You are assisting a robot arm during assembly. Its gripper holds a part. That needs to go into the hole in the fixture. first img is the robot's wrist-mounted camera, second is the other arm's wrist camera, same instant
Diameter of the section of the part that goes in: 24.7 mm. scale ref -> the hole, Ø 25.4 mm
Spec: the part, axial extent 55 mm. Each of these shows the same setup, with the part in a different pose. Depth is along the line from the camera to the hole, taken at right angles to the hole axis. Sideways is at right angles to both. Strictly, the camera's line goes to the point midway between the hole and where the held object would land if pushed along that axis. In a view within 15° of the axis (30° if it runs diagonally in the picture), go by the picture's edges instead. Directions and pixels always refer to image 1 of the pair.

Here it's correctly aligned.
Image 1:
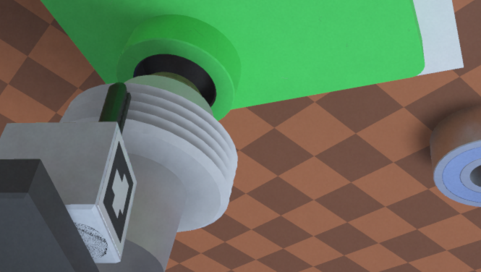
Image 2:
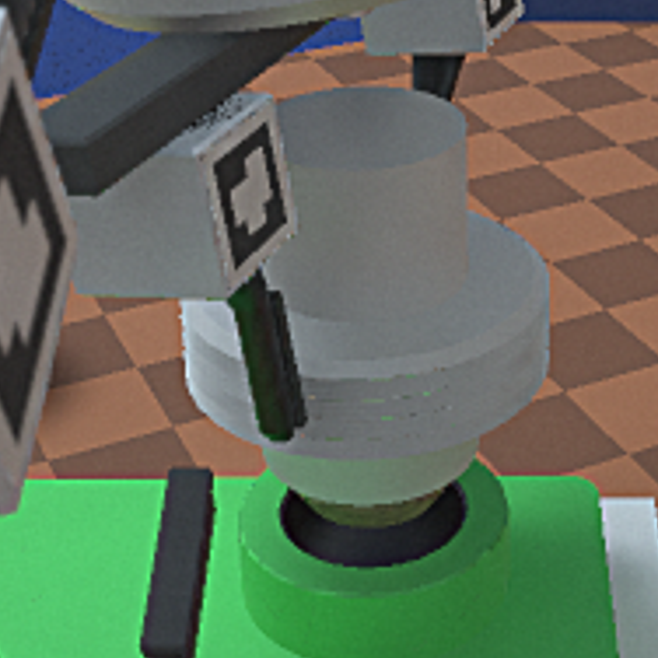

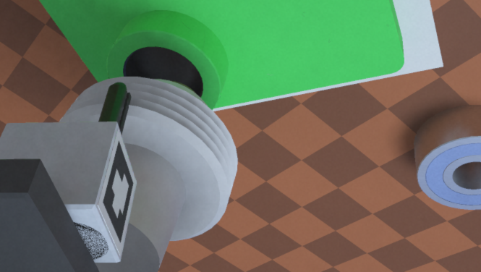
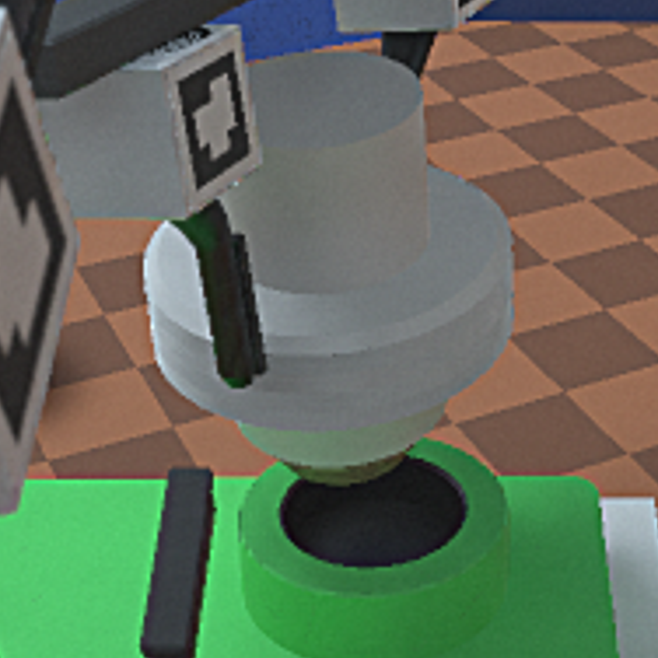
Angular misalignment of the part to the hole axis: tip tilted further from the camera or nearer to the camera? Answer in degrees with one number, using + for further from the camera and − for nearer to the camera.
5
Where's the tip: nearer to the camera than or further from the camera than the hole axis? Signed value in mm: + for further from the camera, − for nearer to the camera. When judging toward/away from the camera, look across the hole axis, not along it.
0
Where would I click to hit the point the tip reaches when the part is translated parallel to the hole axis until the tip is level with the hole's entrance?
(180, 89)

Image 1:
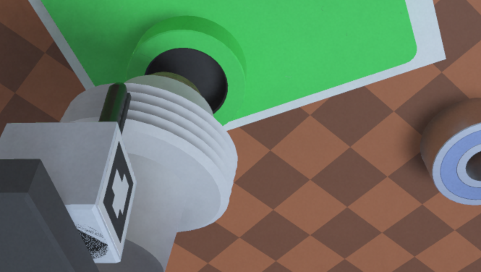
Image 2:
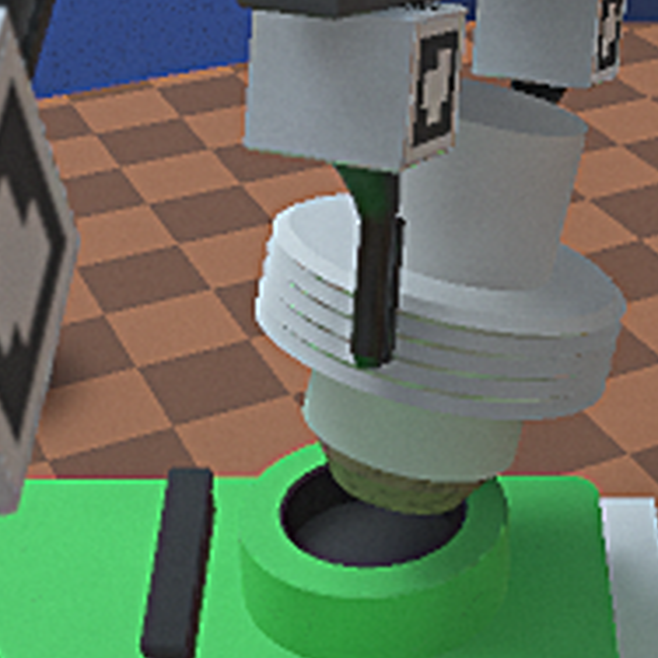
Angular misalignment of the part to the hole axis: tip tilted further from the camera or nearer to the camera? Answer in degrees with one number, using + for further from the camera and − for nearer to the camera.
-17
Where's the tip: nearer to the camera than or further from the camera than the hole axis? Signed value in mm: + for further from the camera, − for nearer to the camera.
1
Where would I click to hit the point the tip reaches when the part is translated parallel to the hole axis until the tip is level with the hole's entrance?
(174, 86)

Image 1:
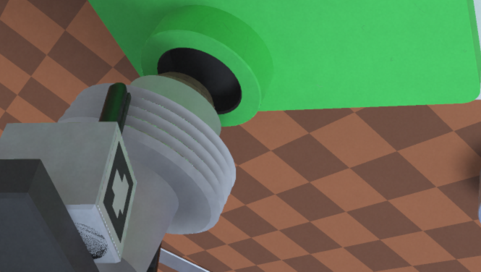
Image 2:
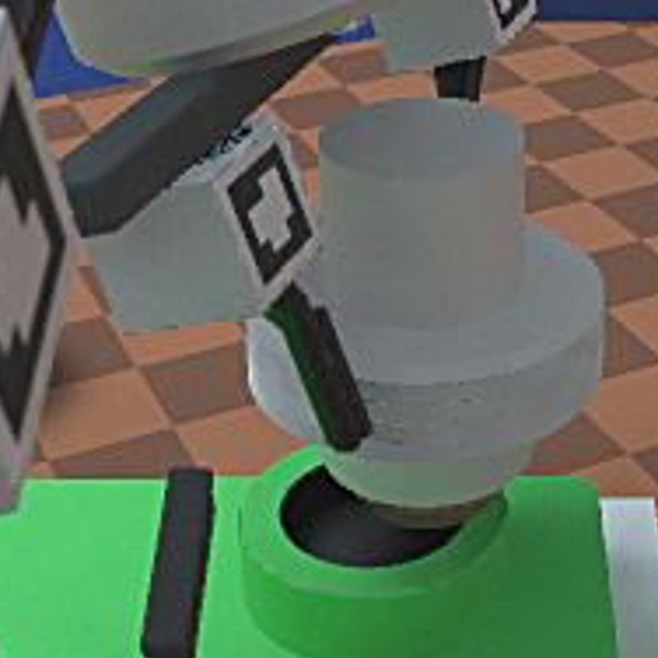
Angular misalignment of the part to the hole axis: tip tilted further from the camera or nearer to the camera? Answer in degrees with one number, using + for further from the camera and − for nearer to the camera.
0
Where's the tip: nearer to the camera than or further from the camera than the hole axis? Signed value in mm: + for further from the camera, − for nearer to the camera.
9
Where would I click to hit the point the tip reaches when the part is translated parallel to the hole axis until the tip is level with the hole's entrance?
(184, 94)

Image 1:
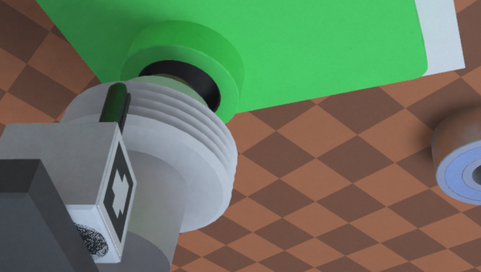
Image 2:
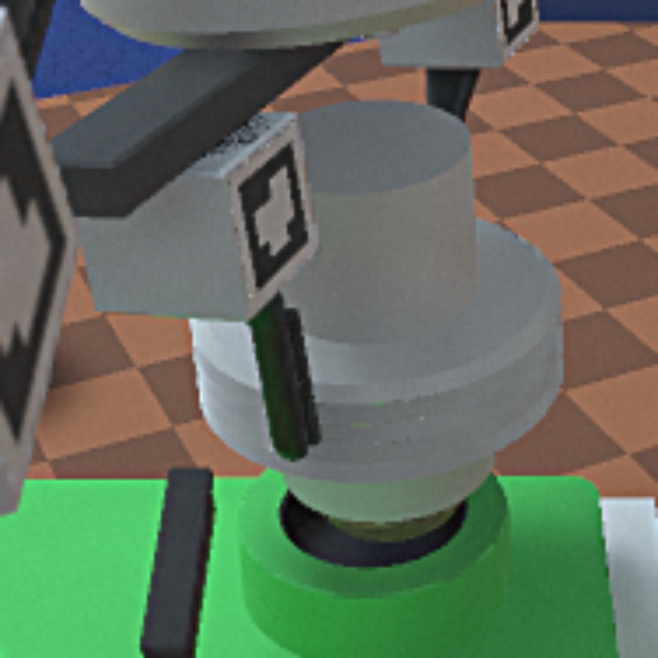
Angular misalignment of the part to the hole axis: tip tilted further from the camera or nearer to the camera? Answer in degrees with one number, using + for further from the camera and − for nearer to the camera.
3
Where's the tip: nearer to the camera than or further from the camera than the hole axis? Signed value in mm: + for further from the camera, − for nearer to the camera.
1
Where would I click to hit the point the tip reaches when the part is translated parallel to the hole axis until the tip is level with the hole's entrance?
(169, 92)
